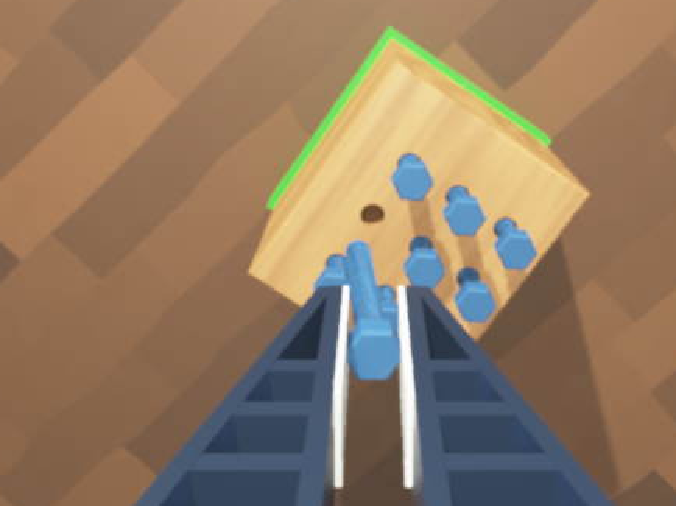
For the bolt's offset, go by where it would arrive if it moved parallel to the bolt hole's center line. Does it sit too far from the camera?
No.
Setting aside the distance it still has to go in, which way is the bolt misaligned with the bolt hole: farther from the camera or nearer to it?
Nearer
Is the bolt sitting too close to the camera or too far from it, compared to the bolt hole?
Too close
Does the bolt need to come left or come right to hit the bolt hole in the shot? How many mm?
Right, 3 mm
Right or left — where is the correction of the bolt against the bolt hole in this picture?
Right
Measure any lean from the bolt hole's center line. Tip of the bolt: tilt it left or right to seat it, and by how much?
Right by 5°
